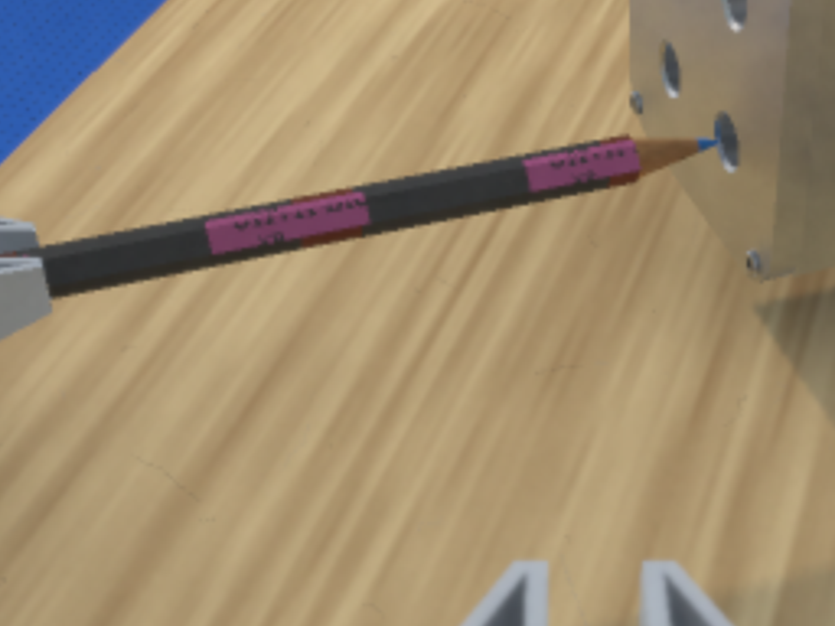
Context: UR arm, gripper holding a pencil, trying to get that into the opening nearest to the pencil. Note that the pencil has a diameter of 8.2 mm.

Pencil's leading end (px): (717, 142)
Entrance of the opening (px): (726, 141)
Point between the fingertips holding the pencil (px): (43, 267)
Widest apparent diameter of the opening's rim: 54 px
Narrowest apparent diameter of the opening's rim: 19 px
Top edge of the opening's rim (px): (721, 114)
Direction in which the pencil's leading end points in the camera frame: [0.94, -0.24, 0.23]
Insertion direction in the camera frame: [0.93, -0.26, 0.25]
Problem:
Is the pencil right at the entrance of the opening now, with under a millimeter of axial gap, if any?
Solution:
Yes
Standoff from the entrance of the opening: 0 mm
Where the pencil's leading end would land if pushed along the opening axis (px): (718, 141)
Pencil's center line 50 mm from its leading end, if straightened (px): (437, 201)
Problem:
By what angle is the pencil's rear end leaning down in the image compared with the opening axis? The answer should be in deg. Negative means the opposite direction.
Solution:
-1
